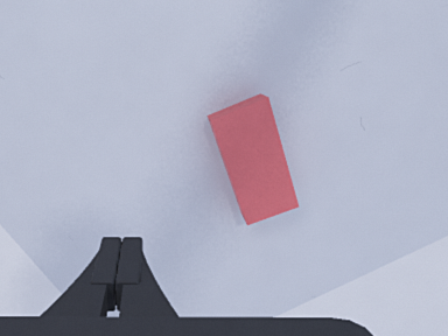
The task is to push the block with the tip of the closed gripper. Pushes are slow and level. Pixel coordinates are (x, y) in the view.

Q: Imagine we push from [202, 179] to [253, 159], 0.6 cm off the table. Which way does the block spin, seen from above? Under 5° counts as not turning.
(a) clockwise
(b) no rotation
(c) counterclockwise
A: b
